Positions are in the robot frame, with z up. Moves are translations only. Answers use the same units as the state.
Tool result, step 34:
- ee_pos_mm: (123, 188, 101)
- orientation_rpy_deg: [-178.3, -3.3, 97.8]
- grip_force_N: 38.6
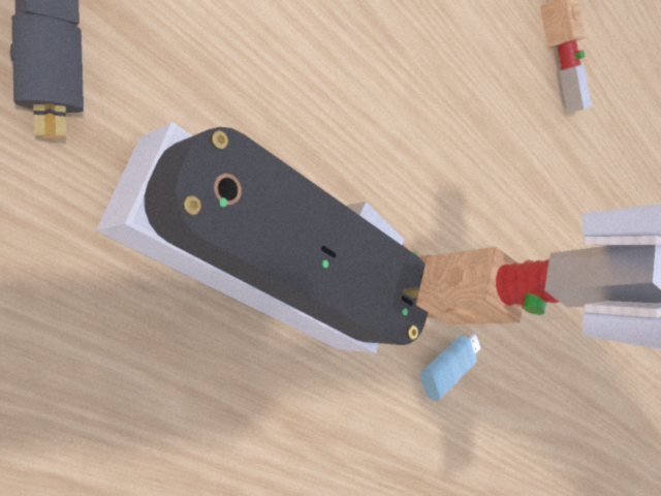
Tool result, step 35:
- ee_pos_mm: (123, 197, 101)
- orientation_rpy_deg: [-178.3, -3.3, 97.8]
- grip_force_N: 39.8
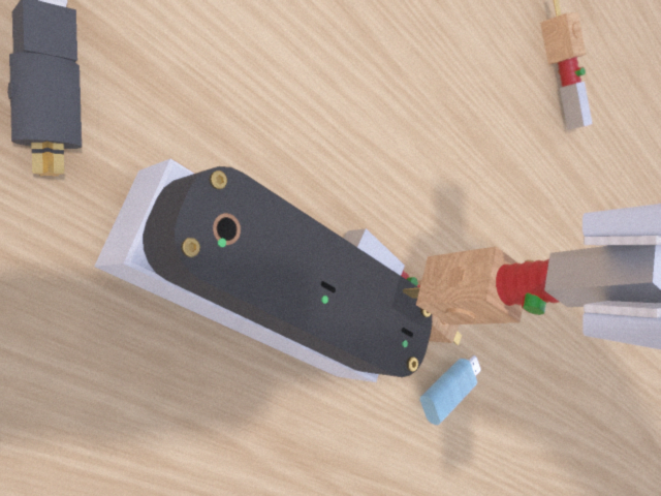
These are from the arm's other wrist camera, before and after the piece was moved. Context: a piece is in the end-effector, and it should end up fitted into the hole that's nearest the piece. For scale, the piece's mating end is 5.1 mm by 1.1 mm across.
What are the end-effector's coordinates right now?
(123, 197, 101)
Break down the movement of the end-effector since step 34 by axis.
(0, 9, 0)
